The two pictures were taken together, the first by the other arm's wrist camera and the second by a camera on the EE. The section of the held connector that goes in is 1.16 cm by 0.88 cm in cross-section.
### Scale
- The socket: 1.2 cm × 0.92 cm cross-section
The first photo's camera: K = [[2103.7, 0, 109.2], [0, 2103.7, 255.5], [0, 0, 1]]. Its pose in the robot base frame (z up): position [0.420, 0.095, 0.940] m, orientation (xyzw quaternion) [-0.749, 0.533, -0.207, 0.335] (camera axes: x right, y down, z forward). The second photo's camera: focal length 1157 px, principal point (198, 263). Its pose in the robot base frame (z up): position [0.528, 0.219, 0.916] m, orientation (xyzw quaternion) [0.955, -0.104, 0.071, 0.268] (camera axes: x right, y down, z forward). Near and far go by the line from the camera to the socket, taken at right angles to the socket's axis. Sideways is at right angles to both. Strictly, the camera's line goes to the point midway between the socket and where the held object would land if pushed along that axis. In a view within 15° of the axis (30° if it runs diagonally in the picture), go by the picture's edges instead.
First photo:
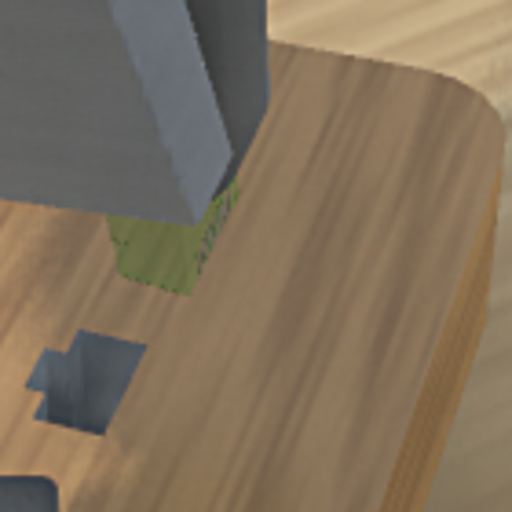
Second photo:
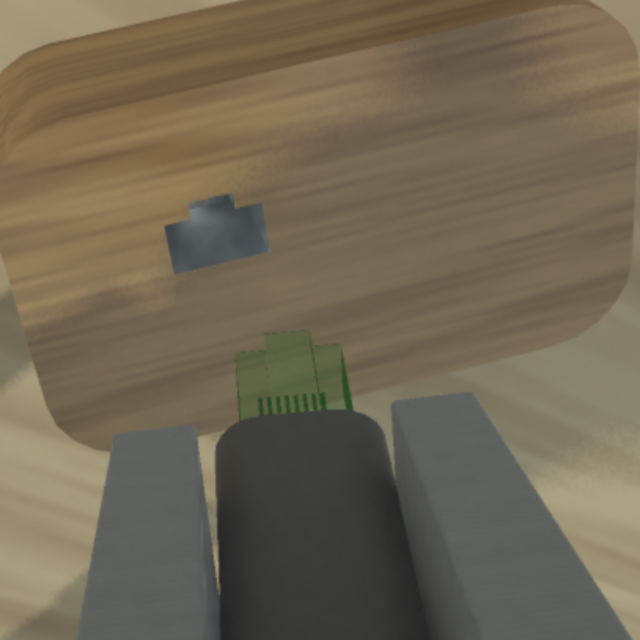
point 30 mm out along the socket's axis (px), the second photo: (280, 384)
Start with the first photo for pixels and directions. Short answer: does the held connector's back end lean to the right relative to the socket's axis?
no
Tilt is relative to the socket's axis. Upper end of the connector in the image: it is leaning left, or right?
left
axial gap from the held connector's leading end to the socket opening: 17.8 mm
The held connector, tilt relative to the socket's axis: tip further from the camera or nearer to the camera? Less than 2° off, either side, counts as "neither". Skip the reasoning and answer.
further
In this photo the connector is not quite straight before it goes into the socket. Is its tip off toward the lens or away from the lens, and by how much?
Away from the lens, 10°
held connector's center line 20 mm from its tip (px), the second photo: (305, 499)
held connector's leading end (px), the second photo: (289, 369)
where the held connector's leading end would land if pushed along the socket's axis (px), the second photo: (252, 287)
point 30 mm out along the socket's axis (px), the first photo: (71, 134)
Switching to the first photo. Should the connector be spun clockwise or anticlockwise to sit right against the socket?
anticlockwise
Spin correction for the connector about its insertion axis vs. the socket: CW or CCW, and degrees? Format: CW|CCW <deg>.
CCW 4
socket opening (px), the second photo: (217, 238)
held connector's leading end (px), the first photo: (179, 236)
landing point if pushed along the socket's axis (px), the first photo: (184, 376)
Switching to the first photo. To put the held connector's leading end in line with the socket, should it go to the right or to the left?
left
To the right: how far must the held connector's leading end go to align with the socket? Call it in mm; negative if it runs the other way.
-8.6
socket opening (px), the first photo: (90, 381)
